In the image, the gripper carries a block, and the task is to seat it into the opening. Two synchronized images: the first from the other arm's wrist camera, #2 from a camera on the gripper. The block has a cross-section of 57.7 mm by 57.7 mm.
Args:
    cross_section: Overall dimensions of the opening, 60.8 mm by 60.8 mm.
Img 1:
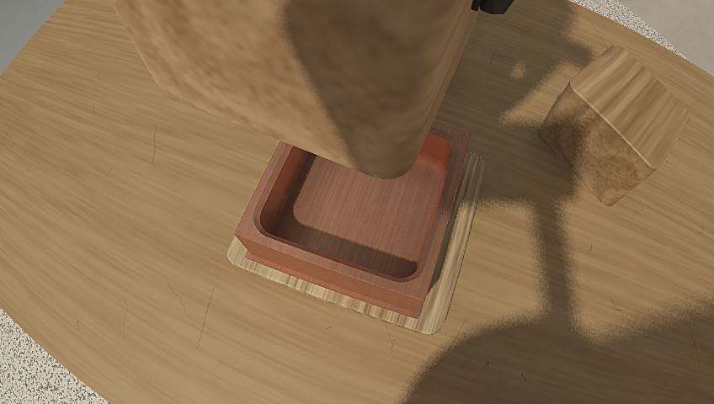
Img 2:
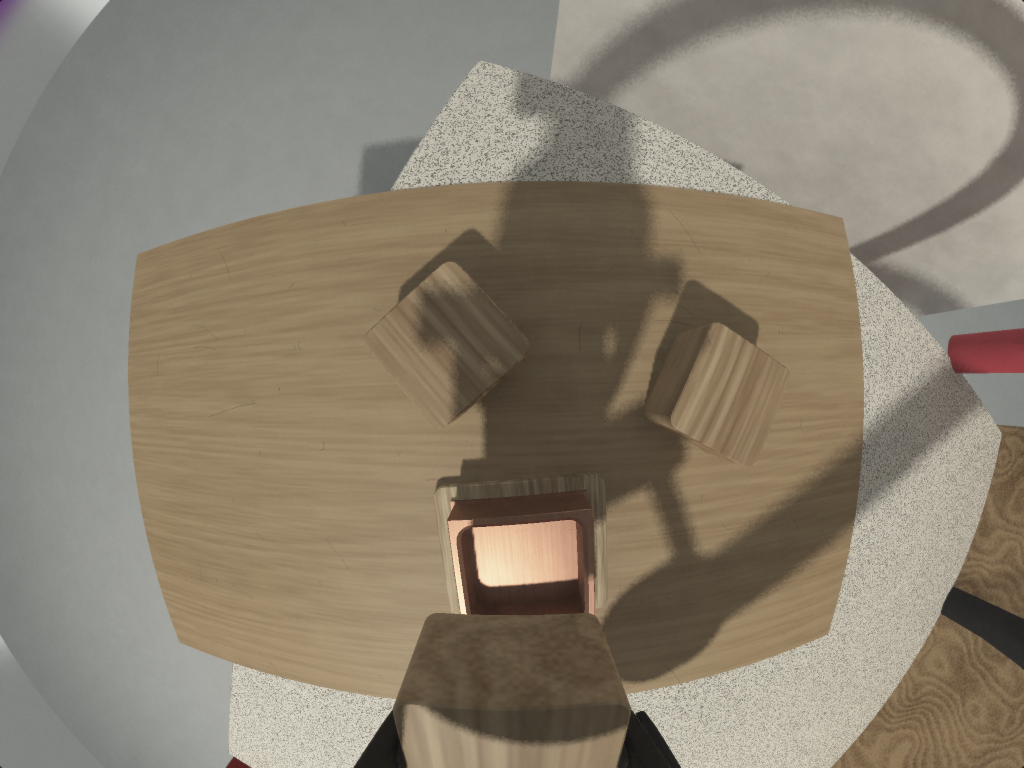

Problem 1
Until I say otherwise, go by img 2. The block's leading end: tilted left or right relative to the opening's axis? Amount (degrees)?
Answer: 0.0°
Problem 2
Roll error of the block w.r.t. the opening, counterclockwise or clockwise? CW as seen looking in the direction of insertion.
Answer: clockwise
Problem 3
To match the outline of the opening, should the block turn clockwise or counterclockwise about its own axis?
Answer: counterclockwise
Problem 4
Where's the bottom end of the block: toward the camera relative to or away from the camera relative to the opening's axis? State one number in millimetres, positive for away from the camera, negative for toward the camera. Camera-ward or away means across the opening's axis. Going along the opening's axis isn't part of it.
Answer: +3
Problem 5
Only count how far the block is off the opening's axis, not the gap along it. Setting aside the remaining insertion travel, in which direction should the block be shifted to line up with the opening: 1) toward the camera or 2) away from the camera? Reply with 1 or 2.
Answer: 1
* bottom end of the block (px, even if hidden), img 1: [327, 35]
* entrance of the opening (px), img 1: [359, 179]
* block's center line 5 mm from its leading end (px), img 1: [326, 18]
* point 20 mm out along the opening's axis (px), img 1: [360, 151]
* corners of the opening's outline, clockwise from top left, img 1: [315, 97], [456, 139], [414, 282], [252, 225]
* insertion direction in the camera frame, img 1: [-0.01, 0.40, 0.92]
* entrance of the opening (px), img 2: [525, 579]
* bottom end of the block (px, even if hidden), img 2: [512, 677]
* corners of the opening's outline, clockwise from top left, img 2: [458, 529], [582, 519], [585, 620], [472, 629]
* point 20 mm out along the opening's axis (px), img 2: [526, 599]
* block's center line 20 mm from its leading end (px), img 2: [512, 715]
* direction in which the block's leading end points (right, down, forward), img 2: [0.00, 0.00, 1.00]
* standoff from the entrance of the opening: 72 mm
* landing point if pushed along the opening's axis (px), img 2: [512, 585]
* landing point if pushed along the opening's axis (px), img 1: [339, 180]
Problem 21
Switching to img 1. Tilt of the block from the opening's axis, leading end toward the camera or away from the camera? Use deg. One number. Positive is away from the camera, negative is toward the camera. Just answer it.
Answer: 0.0
